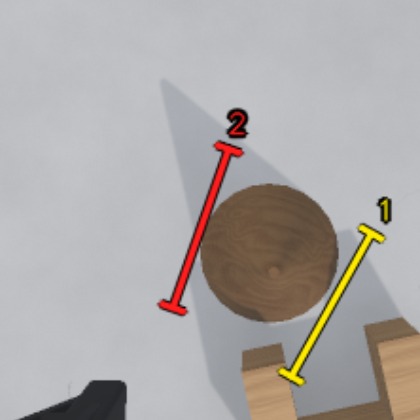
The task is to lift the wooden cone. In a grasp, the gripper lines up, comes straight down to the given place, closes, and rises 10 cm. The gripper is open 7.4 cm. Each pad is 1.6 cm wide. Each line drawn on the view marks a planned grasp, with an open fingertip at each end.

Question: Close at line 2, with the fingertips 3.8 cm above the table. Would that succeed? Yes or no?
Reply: No
